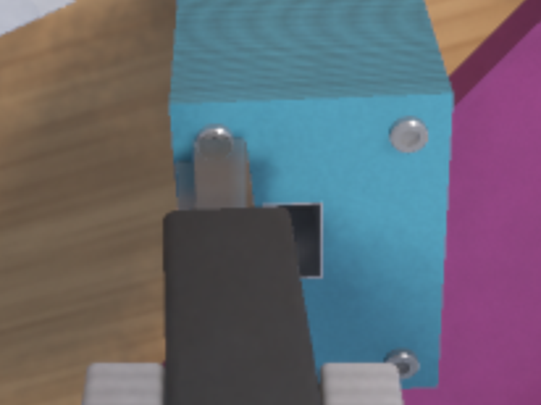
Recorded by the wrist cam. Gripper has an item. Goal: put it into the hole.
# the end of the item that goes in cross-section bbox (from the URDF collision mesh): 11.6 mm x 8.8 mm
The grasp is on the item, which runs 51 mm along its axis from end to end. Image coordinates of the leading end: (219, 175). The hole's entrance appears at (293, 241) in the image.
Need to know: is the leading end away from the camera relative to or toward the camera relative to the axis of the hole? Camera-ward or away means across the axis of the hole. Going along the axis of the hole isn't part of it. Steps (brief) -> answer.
Leading end at (219, 175), hole at (293, 241)
Gap along the axis ≈ 1.8 mm
Pushed straight in, it lands at (219, 167)
Its miss has a component of 77.0 px toward the camera
Scale that way ≈ 6.13 px/mm
Offset = 77.0 / 6.13 = 12.6 mm
So: toward
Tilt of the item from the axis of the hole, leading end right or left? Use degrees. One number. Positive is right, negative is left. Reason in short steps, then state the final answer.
Leading end at (219, 175)
30 mm back along its center line: (235, 345)
If it were straight, that would be at (217, 343)
The difference has a component of 17.0 px right
At about 9.44 px/mm, that's 17.0 / 9.44 = 1.8 mm
Its rear end leans asin(1.8 / 30) = 3° that way, so its leading end points left
So: -3
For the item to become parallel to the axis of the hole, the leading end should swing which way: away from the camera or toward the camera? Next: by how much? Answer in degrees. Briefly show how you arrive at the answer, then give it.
If it were straight, the item would be seen about 36° from end-on
It's seen about 37° from end-on
Its rear end leans 37 - 36 = 1° away from the camera, so its leading end points toward the camera
So: away, 1°
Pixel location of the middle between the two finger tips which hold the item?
(242, 394)
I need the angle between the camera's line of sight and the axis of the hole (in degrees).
39°
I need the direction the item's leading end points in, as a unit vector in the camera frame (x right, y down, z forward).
[-0.07, -0.49, 0.87]
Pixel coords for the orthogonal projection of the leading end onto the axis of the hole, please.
(294, 250)
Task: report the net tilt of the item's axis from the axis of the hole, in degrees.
4°
